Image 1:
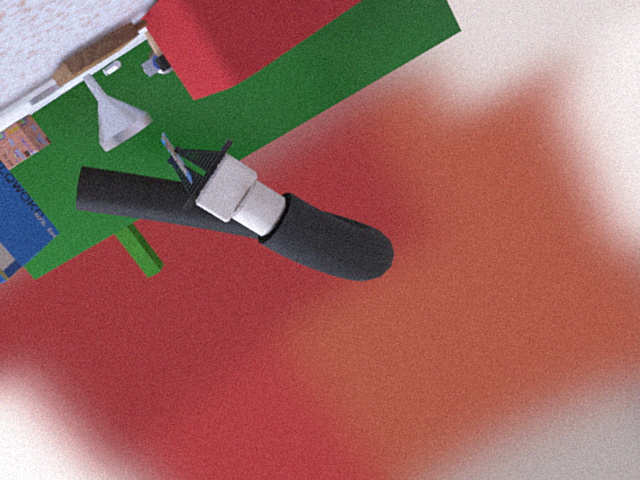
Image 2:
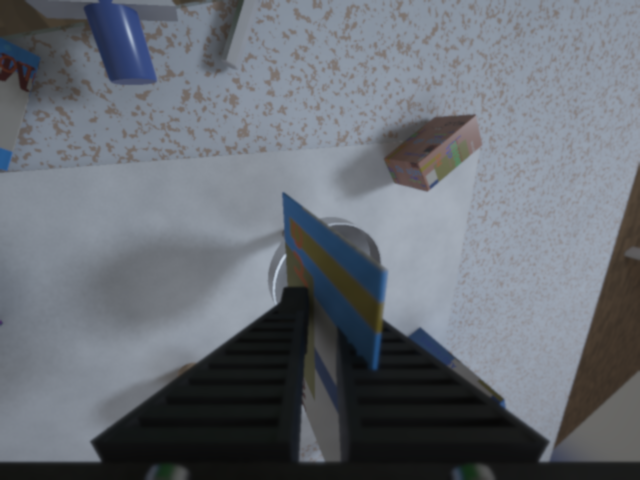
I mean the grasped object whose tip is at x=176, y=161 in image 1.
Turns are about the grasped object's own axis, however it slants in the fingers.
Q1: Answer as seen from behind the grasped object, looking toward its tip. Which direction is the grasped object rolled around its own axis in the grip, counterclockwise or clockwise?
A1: counterclockwise
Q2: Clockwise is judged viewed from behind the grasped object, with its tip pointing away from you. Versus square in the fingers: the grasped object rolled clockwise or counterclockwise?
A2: counterclockwise
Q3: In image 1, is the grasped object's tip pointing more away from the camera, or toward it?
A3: toward
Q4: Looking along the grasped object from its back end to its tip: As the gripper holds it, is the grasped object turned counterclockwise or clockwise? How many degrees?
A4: 24 degrees counterclockwise
